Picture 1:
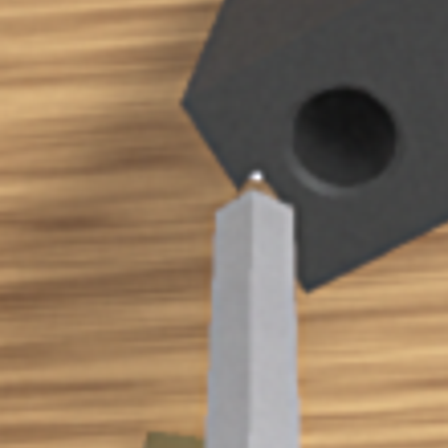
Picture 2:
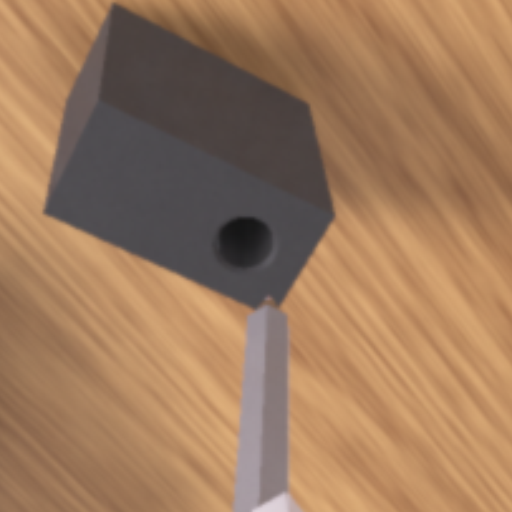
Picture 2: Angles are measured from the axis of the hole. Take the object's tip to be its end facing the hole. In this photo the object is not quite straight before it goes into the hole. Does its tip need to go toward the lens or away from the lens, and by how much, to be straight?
Toward the lens, 6°
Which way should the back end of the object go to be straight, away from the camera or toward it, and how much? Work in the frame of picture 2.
Away from the camera, 6 degrees.
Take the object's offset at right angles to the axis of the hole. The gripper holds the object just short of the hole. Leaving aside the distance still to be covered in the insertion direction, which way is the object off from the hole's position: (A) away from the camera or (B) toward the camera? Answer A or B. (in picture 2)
A
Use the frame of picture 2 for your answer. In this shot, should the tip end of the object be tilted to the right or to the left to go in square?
It should be tilted to the left.
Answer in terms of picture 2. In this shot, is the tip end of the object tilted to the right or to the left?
It's tilted to the right.
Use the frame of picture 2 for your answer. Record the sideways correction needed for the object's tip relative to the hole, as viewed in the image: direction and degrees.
Left, 4°
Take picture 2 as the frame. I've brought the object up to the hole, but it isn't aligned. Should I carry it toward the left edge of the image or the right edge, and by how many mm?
The left edge, 3 mm
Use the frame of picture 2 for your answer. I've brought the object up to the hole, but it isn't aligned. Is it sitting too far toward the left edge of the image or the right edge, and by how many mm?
The right edge, 3 mm
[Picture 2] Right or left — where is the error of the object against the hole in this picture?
Right
